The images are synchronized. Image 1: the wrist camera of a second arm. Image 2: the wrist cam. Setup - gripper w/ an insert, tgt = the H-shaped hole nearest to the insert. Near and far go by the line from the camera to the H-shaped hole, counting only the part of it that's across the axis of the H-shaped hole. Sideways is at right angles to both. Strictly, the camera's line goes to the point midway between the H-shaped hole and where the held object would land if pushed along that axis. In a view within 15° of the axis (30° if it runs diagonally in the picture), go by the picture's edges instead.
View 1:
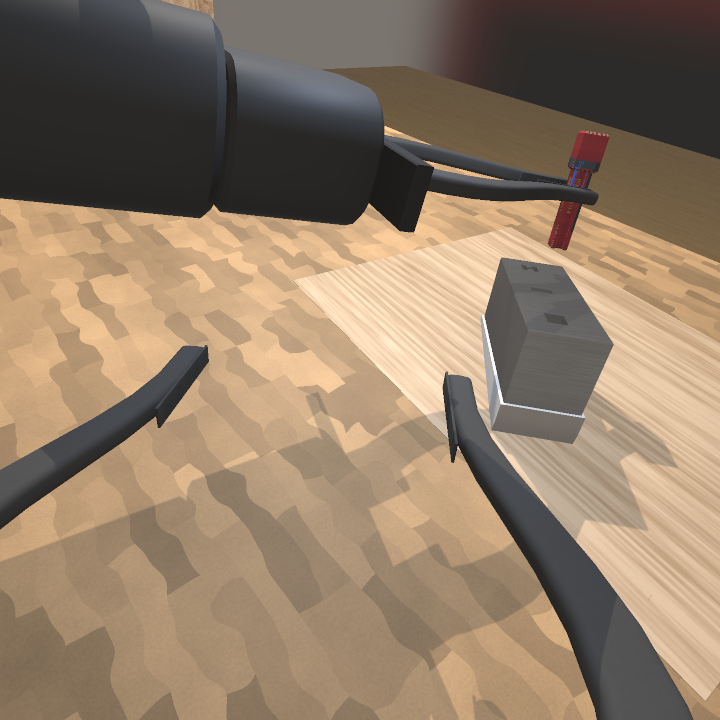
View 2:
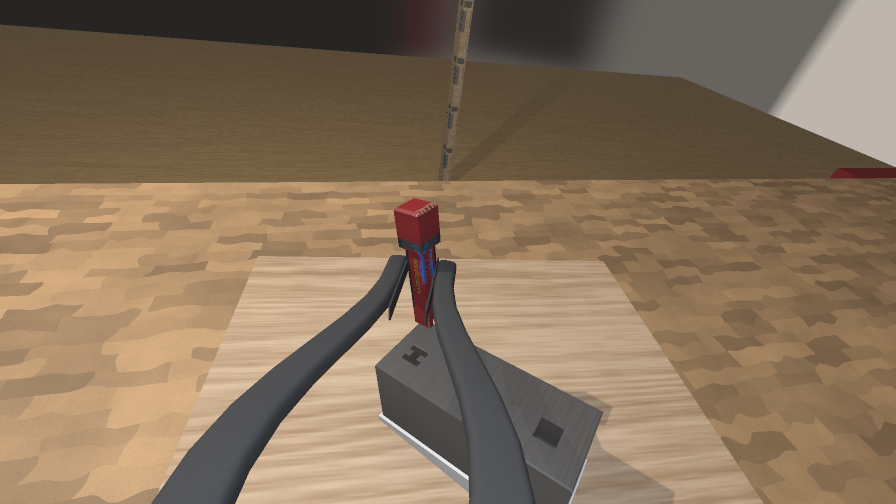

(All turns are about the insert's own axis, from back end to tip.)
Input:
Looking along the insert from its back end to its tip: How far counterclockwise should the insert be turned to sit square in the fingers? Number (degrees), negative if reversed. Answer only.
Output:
31
